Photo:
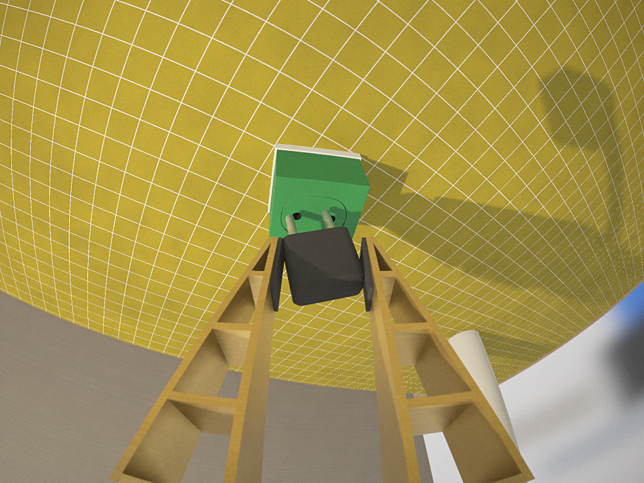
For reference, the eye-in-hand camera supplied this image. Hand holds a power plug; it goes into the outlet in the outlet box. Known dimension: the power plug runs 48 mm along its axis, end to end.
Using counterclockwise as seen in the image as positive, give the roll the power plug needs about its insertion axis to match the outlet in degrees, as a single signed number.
-11
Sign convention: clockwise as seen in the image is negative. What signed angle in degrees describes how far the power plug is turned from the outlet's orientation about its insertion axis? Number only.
11
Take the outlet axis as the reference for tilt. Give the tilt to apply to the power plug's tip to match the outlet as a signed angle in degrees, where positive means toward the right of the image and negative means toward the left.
+7°
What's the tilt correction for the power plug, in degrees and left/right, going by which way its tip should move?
7° right
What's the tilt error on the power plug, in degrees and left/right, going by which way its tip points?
7° left
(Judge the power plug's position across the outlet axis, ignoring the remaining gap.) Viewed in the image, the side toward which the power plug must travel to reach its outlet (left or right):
Right
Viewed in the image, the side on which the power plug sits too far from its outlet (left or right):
Left
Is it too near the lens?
Yes
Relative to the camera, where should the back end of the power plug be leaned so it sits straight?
Toward the camera
